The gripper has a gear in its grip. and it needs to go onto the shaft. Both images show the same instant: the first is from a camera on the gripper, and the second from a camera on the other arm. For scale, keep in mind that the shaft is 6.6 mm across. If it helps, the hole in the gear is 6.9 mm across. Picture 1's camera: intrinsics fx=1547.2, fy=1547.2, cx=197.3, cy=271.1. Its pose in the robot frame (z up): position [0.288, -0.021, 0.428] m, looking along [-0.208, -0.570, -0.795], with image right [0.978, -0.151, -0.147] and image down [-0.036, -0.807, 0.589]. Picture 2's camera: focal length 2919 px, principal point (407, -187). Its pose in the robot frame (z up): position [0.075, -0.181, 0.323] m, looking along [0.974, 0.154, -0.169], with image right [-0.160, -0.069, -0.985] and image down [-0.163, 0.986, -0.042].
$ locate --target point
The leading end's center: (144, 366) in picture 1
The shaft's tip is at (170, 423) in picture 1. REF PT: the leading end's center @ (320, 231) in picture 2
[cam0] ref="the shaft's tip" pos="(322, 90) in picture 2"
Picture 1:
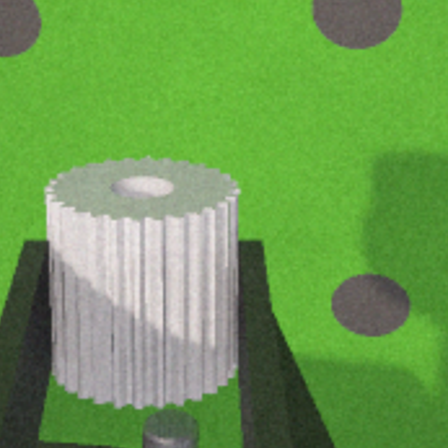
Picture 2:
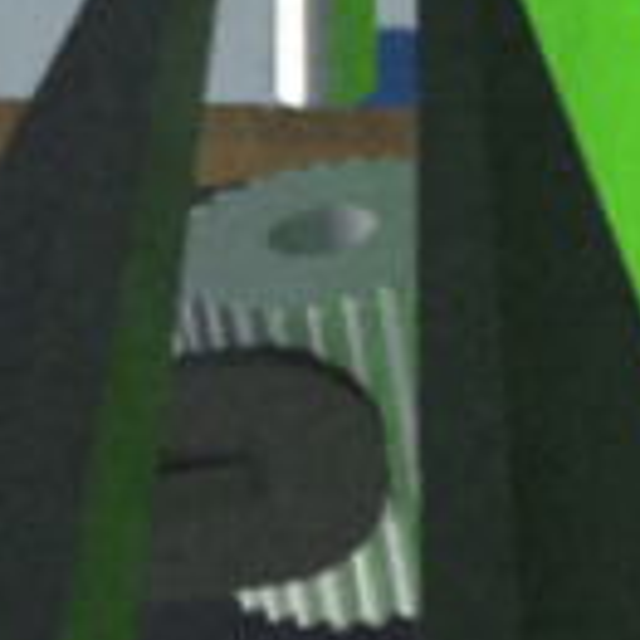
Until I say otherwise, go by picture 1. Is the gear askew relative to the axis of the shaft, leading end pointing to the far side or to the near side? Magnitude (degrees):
9.0° to the near side
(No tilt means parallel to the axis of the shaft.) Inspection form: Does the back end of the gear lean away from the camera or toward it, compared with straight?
The back end leans 9.0° away from the camera.
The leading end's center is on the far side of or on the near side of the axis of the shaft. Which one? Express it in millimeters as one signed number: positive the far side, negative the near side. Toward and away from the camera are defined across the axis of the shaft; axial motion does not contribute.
0
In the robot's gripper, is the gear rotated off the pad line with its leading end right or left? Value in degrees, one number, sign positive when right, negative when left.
0.0
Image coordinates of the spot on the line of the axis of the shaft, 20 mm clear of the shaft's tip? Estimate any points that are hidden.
(171, 275)
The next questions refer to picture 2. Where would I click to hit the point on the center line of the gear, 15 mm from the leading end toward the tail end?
(359, 445)
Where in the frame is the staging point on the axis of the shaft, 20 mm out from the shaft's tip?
(325, 379)
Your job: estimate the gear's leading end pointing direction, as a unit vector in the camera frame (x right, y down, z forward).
[-0.16, -0.94, -0.30]
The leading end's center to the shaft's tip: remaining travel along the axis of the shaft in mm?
8 mm
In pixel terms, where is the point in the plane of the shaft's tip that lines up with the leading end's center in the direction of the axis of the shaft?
(318, 110)
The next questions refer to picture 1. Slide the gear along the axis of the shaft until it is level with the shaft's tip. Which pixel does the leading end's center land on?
(144, 424)
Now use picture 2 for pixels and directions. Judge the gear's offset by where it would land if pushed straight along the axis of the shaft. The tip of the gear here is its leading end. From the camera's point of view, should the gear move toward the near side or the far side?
Toward the far side.
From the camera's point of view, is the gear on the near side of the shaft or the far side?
The near side.
